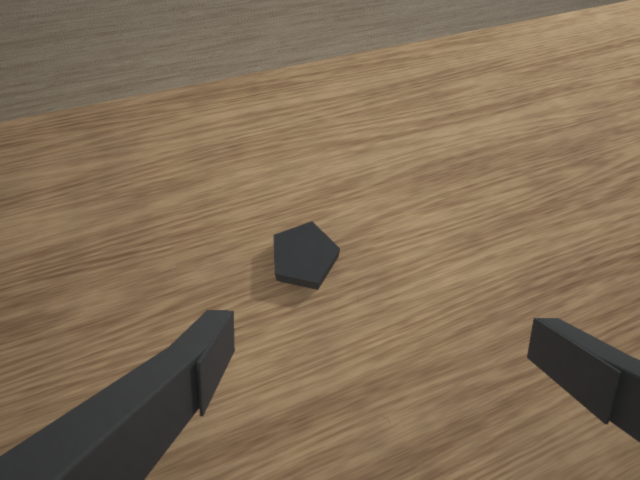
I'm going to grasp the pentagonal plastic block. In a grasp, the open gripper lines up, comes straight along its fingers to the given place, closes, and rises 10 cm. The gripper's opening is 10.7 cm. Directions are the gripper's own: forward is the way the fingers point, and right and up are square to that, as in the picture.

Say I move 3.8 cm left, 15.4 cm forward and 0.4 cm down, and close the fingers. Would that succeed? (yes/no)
yes

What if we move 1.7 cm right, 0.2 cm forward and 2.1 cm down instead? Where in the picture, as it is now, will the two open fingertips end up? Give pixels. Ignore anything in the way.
(282, 380) and (561, 386)

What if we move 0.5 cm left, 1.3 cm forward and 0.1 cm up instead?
(230, 313) and (495, 319)

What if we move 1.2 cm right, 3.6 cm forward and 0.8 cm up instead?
(279, 277) and (505, 283)

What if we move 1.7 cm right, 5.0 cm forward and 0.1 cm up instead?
(293, 283) and (497, 289)

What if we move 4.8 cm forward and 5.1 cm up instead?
(258, 184) and (479, 190)

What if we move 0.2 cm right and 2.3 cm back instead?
(220, 369) and (588, 377)

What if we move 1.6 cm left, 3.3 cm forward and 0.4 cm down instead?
(219, 304) and (446, 309)

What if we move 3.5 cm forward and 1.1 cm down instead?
(254, 316) and (476, 321)
